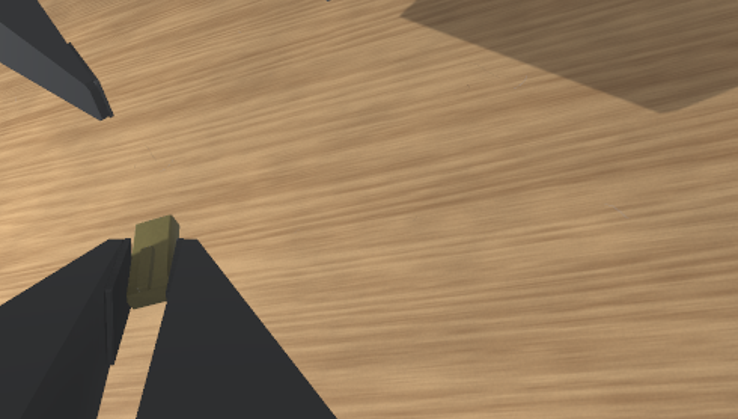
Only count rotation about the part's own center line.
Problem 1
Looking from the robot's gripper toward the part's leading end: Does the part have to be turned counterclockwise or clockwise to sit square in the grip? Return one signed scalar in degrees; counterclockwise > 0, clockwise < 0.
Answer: -24
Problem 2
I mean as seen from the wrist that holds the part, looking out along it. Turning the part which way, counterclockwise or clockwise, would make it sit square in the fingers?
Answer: Clockwise
